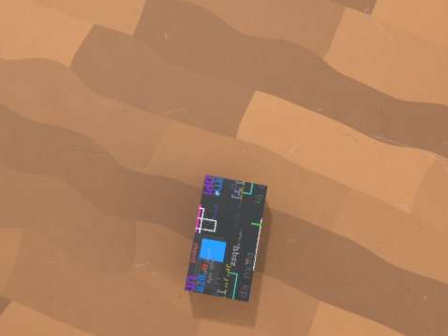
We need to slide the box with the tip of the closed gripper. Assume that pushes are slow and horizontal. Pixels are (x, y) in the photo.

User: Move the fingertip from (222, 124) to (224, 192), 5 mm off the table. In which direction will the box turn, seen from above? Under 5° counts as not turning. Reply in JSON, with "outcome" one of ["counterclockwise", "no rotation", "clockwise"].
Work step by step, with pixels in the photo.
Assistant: In the photo, it goes mostly down.
The center of mass is at (225, 236).
The push's line passes through the center of mass.
Pushing down, through the center of mass, slides it with almost no turn.
Answer: {"outcome": "no rotation"}
